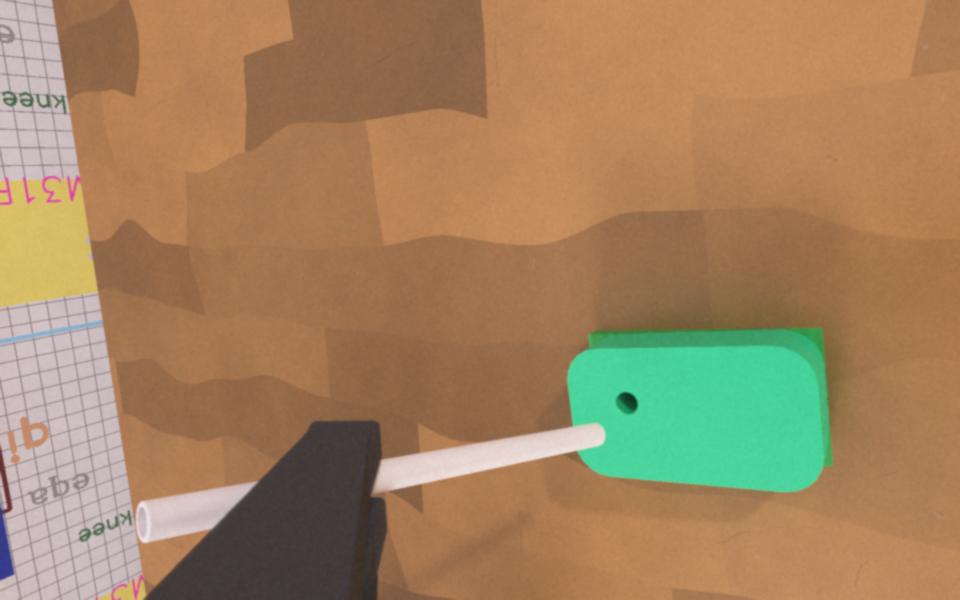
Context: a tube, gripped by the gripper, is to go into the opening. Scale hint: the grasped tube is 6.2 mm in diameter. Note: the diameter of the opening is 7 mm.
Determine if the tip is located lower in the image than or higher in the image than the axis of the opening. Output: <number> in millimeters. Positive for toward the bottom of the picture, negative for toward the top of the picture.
-0.8
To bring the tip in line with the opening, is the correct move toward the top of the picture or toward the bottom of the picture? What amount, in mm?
down, 0.8 mm
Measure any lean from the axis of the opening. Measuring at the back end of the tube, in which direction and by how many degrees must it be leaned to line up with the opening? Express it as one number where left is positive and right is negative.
-15.6°
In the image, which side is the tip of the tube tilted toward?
Right
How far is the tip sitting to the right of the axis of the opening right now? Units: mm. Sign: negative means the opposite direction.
1.6
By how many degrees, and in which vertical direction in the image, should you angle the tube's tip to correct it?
9.2° up
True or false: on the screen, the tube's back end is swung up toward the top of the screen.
True
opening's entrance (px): (626, 403)
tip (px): (595, 434)
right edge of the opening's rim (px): (637, 405)
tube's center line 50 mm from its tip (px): (460, 460)
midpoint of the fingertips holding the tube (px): (350, 478)
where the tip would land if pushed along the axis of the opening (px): (631, 401)
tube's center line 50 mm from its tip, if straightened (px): (508, 514)
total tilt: 18.2 degrees
